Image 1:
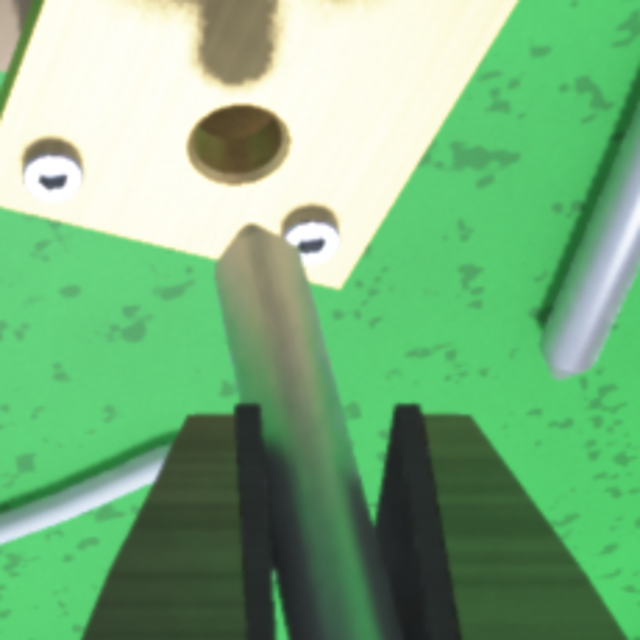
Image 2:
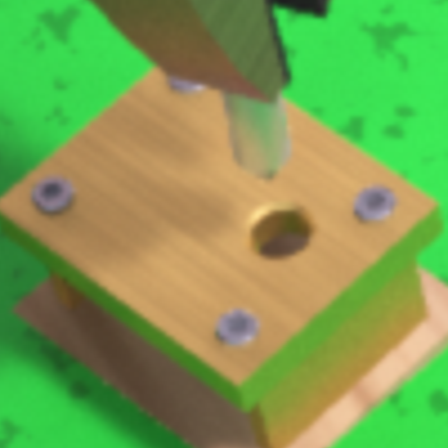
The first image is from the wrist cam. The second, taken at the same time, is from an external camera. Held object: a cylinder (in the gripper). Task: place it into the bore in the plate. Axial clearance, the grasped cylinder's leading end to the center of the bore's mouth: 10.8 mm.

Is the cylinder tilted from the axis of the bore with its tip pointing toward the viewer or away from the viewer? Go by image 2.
toward
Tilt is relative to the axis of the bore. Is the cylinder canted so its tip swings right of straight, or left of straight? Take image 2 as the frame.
Left
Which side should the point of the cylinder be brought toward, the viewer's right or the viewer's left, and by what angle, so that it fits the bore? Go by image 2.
The viewer's right, 2°
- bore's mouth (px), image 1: (238, 145)
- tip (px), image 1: (250, 232)
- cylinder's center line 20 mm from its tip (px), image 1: (294, 421)
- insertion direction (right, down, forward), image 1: [-0.04, -0.70, 0.71]
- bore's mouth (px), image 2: (279, 230)
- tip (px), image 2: (266, 175)
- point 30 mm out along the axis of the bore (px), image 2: (240, 72)
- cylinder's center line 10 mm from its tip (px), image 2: (256, 118)
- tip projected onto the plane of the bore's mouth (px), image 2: (280, 230)
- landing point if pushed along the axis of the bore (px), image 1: (239, 146)
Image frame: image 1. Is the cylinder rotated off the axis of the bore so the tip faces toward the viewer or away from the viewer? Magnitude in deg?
1° toward
